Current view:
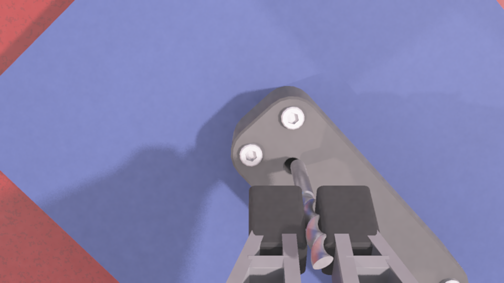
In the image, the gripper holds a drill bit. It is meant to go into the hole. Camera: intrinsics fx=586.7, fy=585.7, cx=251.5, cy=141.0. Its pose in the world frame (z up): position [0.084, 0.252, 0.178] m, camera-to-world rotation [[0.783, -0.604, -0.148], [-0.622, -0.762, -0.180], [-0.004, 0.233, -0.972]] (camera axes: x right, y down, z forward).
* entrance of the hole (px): (292, 166)
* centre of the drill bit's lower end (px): (297, 166)
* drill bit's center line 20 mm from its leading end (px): (305, 195)
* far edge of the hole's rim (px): (294, 174)
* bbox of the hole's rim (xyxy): [283, 157, 301, 174]
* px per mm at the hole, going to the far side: 4.0

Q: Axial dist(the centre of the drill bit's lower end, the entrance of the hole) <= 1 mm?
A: no
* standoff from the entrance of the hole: 4.0 mm
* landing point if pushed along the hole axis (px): (296, 161)
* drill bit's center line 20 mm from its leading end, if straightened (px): (304, 193)

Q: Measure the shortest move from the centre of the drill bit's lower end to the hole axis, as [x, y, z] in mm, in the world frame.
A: [-1.4, -0.3, 0.0]

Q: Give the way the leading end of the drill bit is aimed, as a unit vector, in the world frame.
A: [0.01, 0.01, -1.00]

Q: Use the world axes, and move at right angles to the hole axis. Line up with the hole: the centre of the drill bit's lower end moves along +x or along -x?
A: -x

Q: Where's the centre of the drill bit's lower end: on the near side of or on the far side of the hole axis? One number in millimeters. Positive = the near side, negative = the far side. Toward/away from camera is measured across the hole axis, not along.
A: 0.9

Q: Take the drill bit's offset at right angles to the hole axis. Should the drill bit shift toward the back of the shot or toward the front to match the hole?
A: Toward the back

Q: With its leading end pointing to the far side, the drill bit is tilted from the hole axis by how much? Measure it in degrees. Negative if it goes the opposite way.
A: -0.9

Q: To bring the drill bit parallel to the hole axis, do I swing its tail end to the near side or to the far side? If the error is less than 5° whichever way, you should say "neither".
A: neither
